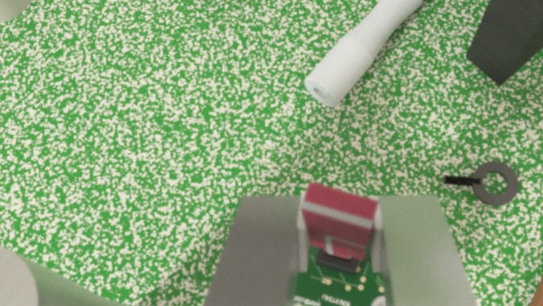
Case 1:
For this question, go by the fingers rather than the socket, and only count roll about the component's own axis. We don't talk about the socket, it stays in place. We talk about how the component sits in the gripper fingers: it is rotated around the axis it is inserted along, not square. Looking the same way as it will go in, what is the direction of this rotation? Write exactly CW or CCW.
CW
